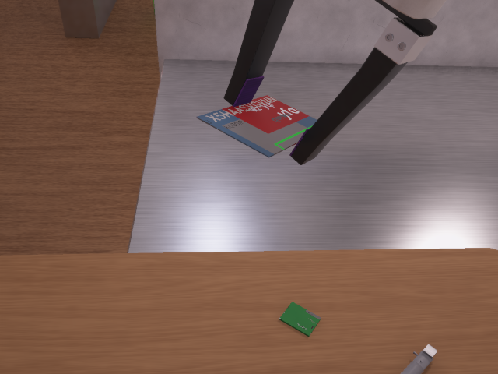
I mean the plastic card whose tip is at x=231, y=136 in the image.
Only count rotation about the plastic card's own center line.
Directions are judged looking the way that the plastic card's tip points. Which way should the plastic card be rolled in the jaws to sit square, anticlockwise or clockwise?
anticlockwise

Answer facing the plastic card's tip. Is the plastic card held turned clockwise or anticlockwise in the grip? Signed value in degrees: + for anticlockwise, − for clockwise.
13
